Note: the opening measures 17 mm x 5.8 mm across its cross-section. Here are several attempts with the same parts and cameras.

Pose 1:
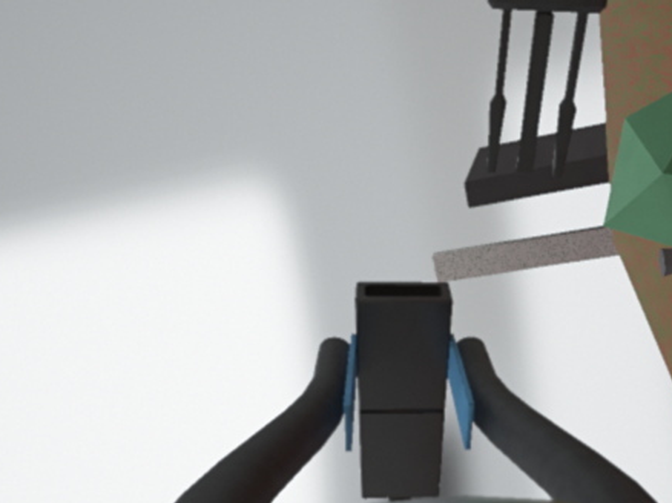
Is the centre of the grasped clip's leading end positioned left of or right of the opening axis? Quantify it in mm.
Right, 23 mm
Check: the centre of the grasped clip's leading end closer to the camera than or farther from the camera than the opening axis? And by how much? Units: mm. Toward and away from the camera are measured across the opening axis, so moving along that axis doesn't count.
Farther, 7 mm
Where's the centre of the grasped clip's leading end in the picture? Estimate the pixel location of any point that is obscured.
x=524, y=171
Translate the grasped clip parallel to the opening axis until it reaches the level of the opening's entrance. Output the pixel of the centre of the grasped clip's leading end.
x=509, y=283
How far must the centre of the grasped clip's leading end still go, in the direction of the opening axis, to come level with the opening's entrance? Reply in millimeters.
25 mm

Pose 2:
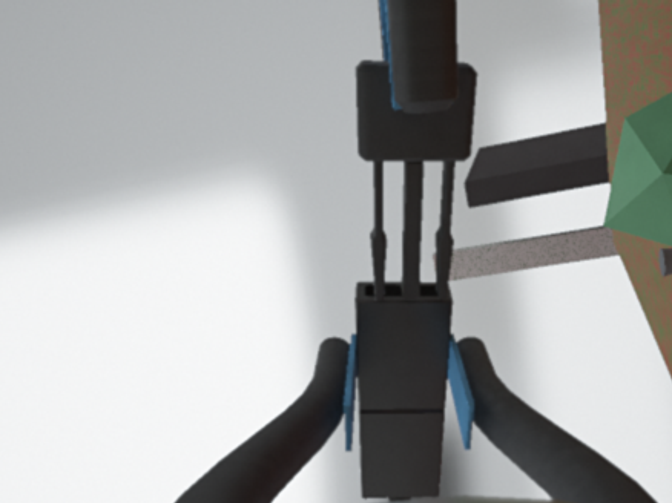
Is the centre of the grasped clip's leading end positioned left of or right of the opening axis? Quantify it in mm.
Right, 1 mm
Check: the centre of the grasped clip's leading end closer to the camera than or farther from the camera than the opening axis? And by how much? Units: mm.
Closer, 5 mm
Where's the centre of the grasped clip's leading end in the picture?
x=410, y=294
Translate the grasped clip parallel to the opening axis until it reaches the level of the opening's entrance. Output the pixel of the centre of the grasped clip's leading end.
x=410, y=301
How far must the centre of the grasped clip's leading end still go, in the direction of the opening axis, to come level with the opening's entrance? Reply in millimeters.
2 mm

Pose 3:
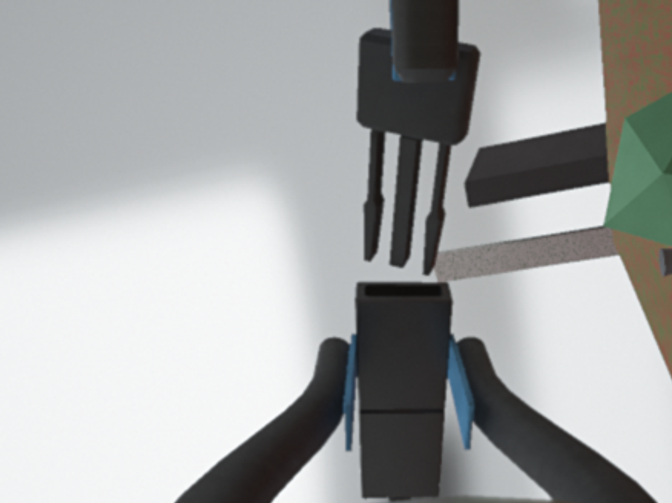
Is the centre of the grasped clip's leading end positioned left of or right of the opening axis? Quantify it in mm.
Left, 1 mm
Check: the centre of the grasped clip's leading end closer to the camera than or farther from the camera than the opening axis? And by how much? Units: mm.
Farther, 2 mm
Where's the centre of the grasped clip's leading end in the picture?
x=399, y=262
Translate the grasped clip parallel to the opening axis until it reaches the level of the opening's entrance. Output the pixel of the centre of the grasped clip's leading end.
x=399, y=285
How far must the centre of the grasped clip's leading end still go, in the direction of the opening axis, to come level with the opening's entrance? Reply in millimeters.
5 mm

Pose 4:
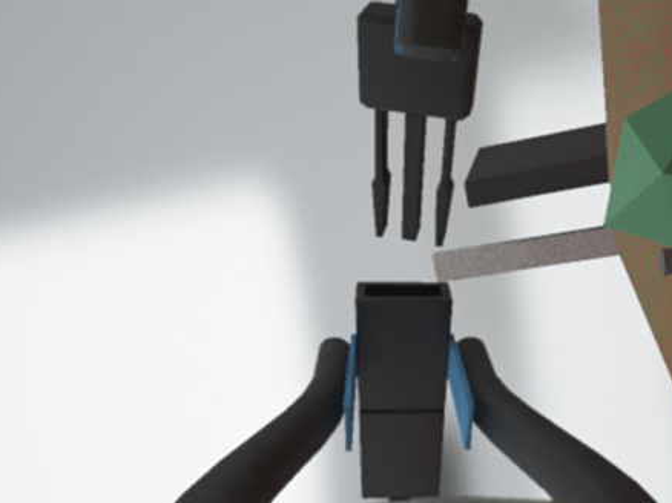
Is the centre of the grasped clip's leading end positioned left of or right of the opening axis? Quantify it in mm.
Right, 1 mm
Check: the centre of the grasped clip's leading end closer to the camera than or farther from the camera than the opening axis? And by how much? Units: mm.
Farther, 6 mm
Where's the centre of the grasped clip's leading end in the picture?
x=411, y=235
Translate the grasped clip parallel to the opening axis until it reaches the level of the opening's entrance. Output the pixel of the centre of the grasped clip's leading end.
x=409, y=278
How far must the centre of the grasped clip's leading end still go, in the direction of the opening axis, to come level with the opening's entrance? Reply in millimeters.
10 mm

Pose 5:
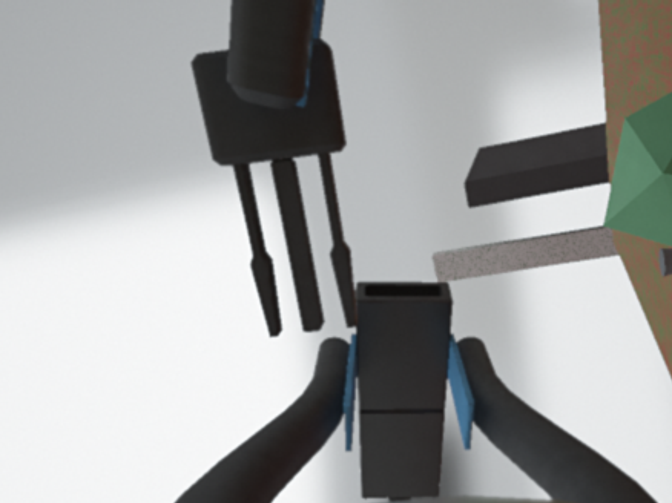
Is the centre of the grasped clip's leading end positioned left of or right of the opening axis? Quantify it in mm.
Left, 17 mm
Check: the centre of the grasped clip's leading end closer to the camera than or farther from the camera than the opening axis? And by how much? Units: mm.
Closer, 27 mm
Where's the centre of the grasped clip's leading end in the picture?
x=314, y=329
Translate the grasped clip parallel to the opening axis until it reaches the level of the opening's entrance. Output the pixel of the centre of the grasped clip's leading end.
x=316, y=358
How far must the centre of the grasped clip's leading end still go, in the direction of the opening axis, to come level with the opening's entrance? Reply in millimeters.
6 mm
